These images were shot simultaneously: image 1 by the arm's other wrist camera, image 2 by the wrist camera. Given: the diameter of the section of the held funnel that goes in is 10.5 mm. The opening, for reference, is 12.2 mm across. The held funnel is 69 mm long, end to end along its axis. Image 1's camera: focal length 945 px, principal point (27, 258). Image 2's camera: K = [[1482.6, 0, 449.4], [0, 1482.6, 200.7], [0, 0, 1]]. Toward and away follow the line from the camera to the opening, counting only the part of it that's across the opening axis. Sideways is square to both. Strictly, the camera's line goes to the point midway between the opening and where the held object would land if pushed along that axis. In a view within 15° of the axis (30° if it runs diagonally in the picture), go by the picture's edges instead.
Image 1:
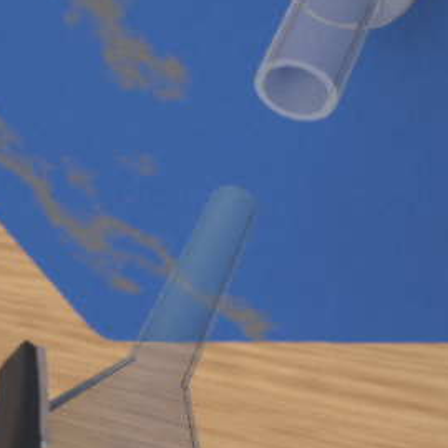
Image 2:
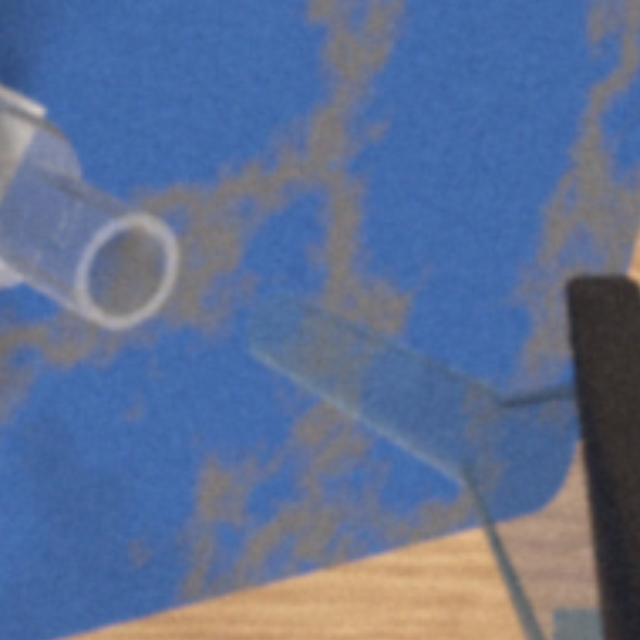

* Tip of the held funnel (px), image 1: (236, 201)
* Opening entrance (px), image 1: (295, 90)
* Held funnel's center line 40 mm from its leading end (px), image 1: (145, 396)
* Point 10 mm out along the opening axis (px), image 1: (277, 130)
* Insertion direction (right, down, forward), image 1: [0.45, -0.79, 0.42]
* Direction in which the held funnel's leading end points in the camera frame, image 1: [0.45, -0.79, 0.42]
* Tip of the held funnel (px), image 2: (274, 325)
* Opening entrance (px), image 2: (128, 271)
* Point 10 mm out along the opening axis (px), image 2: (174, 297)
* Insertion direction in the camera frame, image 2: [-0.71, -0.29, 0.64]
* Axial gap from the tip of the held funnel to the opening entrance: 25.0 mm
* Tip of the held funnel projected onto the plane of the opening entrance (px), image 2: (150, 259)
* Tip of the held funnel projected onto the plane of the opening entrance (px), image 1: (284, 99)
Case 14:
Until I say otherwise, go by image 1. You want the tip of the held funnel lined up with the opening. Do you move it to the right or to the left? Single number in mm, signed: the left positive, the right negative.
-1.2
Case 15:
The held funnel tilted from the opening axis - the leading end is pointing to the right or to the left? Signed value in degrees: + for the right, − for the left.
0.0
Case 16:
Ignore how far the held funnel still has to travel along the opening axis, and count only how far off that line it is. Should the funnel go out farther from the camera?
No
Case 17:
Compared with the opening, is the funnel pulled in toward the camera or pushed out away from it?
Pushed out
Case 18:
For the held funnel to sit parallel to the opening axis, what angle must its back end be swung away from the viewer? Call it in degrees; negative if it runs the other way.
0.0
